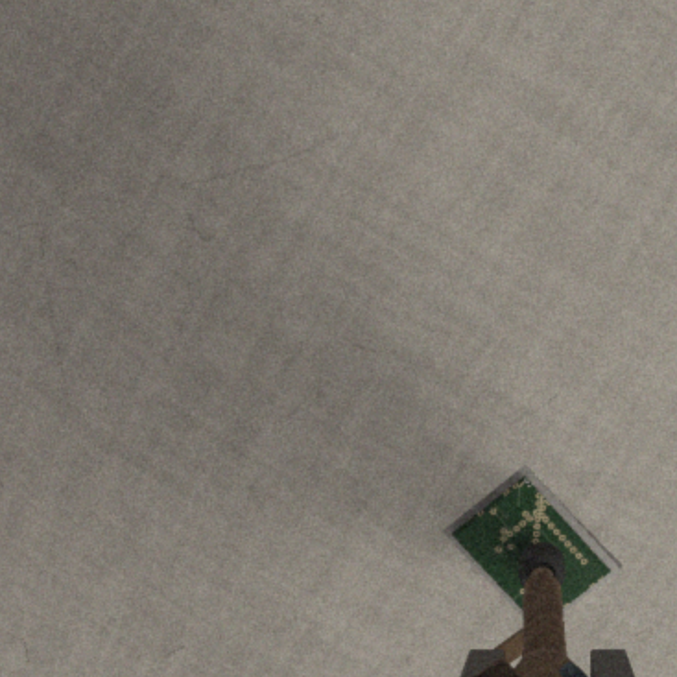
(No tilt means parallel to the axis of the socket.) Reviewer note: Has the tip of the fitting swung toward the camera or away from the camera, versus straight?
The tip has swung 3° toward the camera.
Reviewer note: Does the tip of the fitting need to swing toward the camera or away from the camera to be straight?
The tip needs to swing 3° away from the camera.
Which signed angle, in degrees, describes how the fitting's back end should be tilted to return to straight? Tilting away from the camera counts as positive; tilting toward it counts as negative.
-3°
